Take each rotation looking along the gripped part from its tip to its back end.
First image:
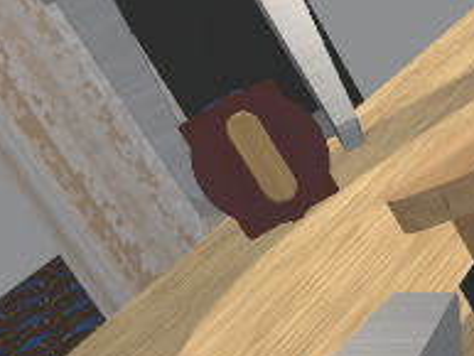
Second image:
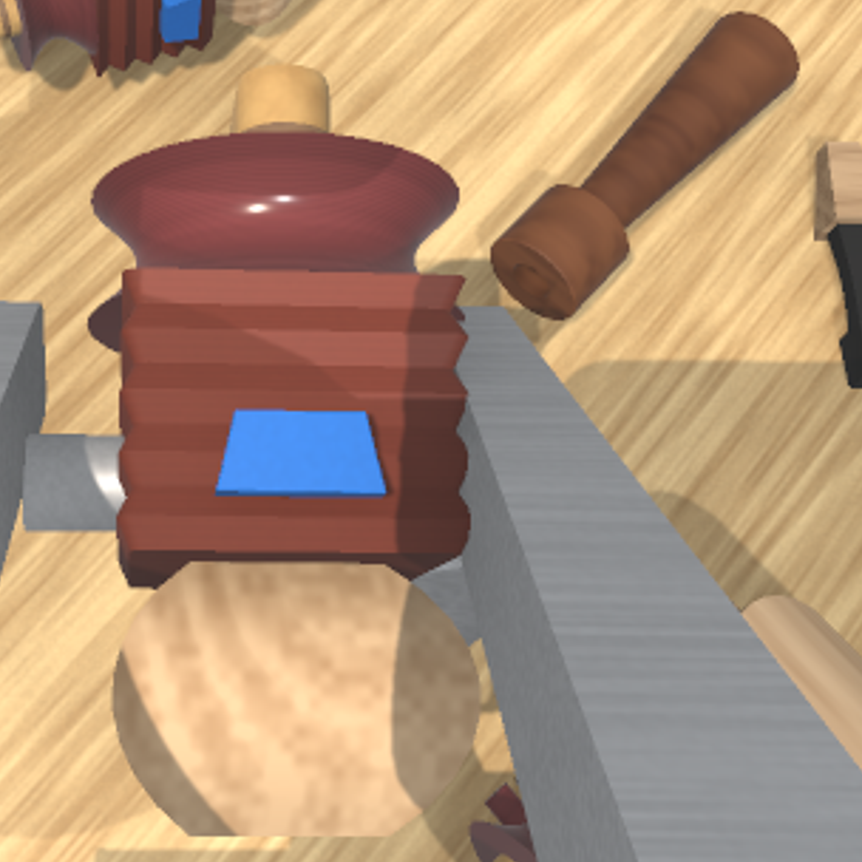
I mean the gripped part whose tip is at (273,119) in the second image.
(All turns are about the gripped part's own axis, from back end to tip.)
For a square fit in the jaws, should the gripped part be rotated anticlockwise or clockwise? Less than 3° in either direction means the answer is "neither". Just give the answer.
Clockwise
